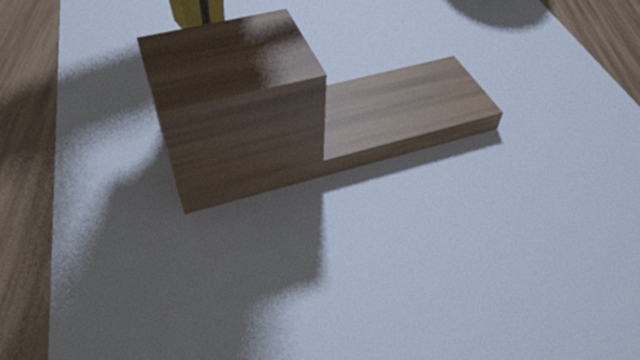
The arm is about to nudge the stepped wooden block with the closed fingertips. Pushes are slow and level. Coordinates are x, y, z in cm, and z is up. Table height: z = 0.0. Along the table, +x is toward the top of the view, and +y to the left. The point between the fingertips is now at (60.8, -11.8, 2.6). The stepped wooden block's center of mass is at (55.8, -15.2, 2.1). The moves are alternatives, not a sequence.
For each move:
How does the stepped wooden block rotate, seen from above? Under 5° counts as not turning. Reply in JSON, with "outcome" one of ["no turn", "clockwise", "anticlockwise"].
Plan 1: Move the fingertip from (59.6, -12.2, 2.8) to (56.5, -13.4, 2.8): {"outcome": "anticlockwise"}
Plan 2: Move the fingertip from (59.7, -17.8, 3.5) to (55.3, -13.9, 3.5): {"outcome": "anticlockwise"}
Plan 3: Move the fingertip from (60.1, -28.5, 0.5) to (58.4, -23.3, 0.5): {"outcome": "no turn"}
